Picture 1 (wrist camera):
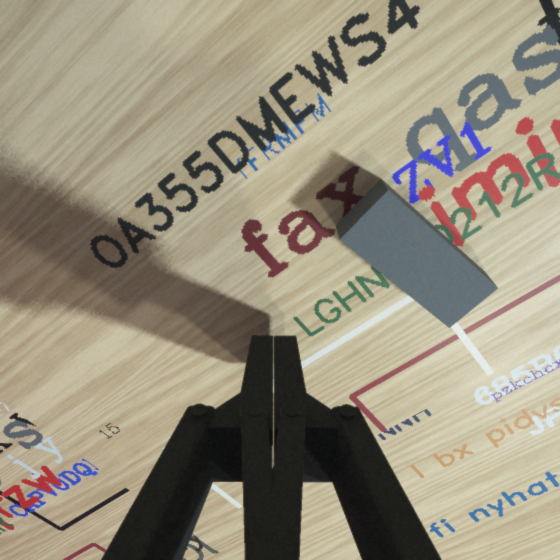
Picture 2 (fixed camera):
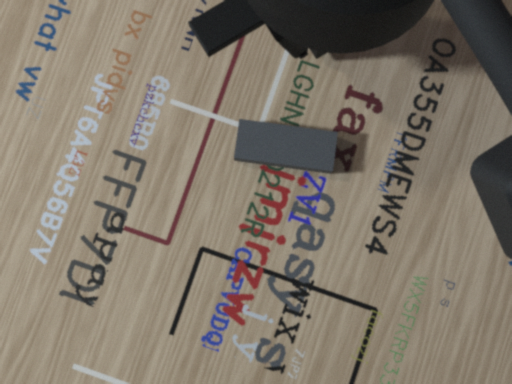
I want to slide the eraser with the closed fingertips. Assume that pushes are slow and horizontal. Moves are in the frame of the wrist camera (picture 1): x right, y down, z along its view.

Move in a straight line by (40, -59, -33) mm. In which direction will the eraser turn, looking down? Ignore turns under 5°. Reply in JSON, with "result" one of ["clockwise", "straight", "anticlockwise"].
{"result": "clockwise"}
